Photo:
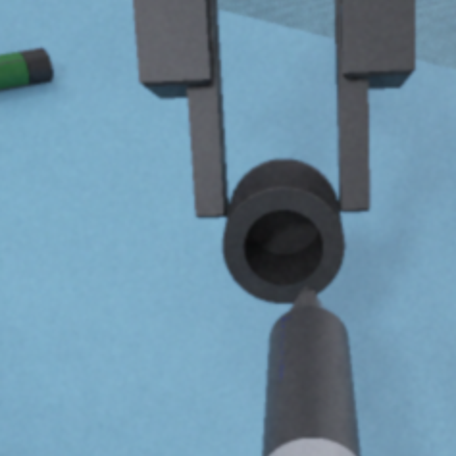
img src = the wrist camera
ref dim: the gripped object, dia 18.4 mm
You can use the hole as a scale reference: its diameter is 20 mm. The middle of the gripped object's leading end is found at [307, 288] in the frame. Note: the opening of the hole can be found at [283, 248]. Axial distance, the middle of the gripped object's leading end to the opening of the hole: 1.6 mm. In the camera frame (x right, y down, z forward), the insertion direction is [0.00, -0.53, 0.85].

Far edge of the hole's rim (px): [284, 285]
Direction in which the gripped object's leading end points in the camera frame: [0.01, -0.57, 0.82]
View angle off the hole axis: 21°
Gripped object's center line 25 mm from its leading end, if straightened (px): [309, 332]

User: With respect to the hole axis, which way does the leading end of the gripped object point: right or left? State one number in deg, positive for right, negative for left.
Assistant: 0

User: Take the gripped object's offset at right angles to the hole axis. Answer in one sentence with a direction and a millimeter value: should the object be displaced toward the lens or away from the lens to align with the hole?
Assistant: It should be displaced 10.3 mm toward the lens.

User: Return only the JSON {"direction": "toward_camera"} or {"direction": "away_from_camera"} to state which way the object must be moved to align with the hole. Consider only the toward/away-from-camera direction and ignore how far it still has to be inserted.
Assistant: {"direction": "toward_camera"}

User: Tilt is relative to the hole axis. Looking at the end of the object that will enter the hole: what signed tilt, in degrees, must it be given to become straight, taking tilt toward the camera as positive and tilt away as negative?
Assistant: -3°

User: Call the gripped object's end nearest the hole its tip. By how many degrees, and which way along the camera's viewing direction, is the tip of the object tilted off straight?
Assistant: 3° toward the camera
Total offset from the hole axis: 11.9 mm
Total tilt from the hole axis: 3°
